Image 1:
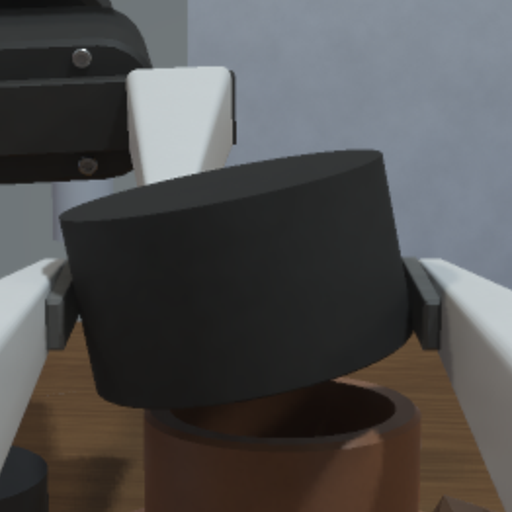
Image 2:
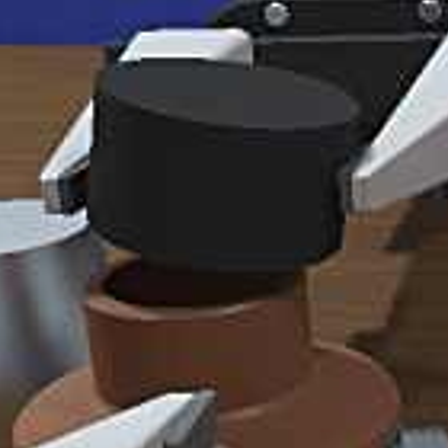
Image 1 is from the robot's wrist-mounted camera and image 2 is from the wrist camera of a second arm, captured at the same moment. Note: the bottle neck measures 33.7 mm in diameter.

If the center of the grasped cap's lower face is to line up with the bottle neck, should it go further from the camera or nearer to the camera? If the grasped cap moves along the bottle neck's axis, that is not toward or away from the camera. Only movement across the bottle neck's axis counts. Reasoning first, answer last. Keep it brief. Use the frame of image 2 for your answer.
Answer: Image 2: leading end at (216, 227), bottle neck at (194, 275)
Image 1: leading end at (254, 356), bottle neck at (282, 405)
Let g be the gap along the axis, d the offset away from image 2's camera, and s the offset to the right in image 2
s ≈ 4.1 mm
In image 2 it looks 6.9 mm out along the axis: 0.95 g + 0.32 d = 6.9
In image 1 it looks 5.7 mm out along the axis: 0.96 g - 0.25 d - 0.09 s = 5.7
Solving: g = 6.7 mm, d = 1.6 mm
So: Nearer

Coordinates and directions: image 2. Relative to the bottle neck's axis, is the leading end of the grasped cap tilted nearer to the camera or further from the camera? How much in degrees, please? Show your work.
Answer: If it were straight, the grasped cap would be seen about 73° from end-on
It's seen about 71° from end-on
Its top leans 73 - 71 = 2° nearer to the camera, so its leading end points further from the camera
So: Further, 2 degrees

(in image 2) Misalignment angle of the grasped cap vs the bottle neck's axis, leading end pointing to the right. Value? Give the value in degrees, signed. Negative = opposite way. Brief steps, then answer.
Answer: Leading end at (216, 227)
20 mm back along its center line: (228, 98)
If it were straight, that would be at (202, 96)
The difference has a component of 25.7 px to the right
At about 6.92 px/mm, that's 25.7 / 6.92 = 3.7 mm
Its top leans asin(3.7 / 20) = 11° that way, so its leading end points to the left
So: -11
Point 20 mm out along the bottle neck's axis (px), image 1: (282, 242)
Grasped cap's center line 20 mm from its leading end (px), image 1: (222, 192)
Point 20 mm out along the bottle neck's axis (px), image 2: (179, 146)
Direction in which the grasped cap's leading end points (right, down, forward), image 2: [-0.15, 0.91, 0.39]
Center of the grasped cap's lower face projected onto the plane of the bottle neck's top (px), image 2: (220, 269)
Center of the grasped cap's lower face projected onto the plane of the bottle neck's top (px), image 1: (254, 411)

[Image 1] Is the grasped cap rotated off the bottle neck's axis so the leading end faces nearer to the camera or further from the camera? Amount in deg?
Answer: Further, 1 degree
